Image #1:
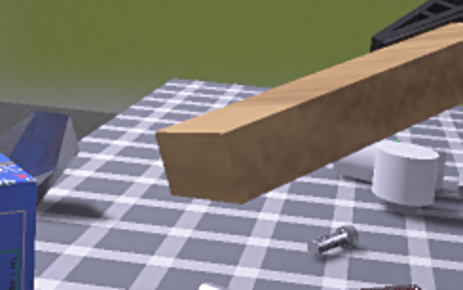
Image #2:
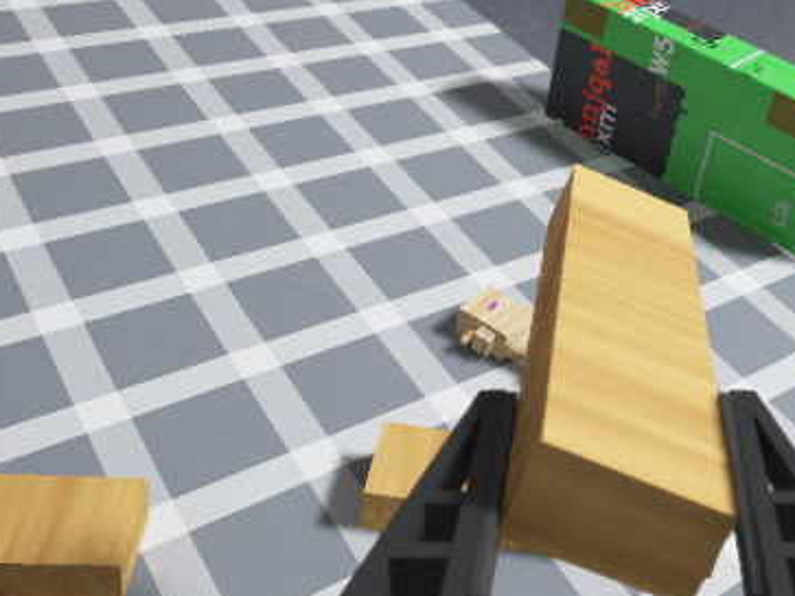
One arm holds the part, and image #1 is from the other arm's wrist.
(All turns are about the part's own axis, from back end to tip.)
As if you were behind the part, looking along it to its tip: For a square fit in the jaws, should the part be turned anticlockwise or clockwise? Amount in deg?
Anticlockwise, 24°
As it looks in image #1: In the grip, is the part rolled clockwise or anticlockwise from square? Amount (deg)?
Anticlockwise, 24°
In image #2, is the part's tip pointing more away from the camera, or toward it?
Away
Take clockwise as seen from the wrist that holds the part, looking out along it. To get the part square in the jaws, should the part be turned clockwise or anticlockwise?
Anticlockwise
